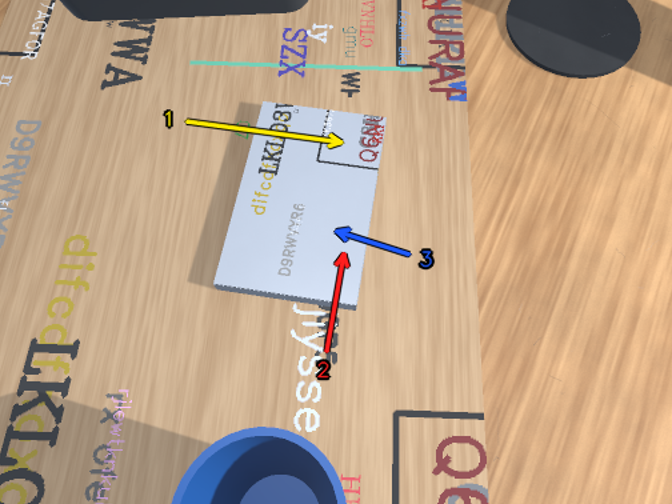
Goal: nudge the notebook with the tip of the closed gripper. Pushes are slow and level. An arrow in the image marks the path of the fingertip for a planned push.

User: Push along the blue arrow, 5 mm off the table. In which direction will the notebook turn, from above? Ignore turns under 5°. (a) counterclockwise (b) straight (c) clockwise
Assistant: c
